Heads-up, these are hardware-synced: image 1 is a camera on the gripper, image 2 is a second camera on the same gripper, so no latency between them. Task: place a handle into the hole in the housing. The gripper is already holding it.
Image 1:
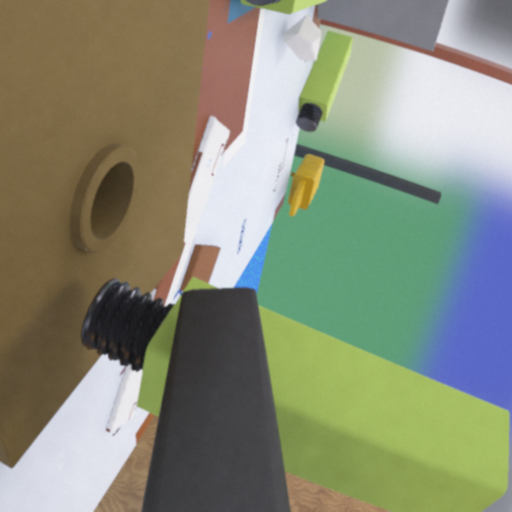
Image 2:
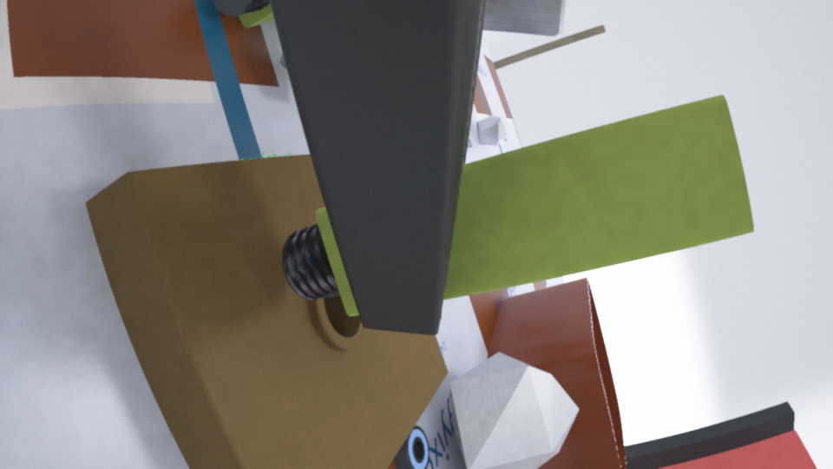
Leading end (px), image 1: (99, 311)
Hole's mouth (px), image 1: (113, 201)
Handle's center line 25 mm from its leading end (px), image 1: (211, 363)
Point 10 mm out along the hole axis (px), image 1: (156, 216)
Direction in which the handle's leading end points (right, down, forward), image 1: [-0.91, -0.38, 0.18]
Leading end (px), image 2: (305, 265)
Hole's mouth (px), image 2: (343, 305)
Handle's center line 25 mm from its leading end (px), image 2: (403, 241)
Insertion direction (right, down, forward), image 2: [-0.89, 0.27, 0.37]
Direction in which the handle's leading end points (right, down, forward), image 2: [-0.87, 0.22, 0.45]
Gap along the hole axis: 5.2 mm
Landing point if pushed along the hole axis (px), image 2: (287, 270)
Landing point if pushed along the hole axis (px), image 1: (77, 302)
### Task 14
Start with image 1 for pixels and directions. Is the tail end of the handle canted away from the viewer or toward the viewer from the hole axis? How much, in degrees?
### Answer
Away, 5°
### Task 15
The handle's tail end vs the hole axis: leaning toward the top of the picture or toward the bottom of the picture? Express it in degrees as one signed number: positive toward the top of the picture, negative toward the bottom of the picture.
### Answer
-2
